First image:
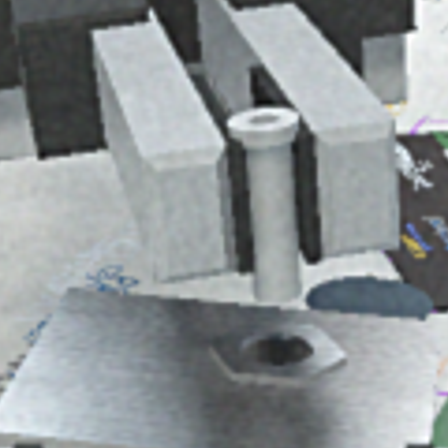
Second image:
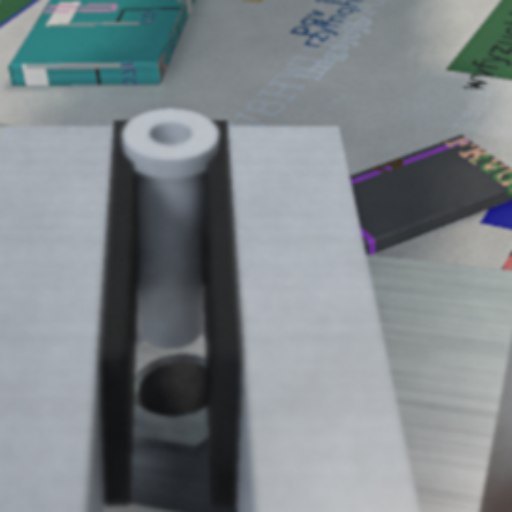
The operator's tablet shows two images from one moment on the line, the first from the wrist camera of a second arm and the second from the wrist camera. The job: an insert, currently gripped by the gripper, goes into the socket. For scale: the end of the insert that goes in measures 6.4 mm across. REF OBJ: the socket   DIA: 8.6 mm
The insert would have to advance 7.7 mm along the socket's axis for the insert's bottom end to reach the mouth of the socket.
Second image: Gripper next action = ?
Swing the insert's back end 6° left and 2° away from the camera, pivoting on its tip. Then guide it straight in.
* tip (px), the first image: (277, 294)
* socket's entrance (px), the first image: (276, 348)
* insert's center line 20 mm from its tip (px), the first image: (265, 144)
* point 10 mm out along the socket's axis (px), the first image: (280, 278)
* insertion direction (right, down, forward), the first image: [-0.03, 0.85, 0.53]
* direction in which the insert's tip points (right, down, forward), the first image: [0.09, 0.85, 0.52]
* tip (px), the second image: (170, 327)
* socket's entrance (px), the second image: (177, 384)
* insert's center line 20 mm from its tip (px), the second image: (170, 162)
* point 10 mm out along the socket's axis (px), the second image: (166, 309)
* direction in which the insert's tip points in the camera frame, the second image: [0.00, 0.83, 0.56]
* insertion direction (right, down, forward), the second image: [0.12, 0.84, 0.53]
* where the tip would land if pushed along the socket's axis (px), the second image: (179, 385)
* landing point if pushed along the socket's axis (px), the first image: (274, 348)
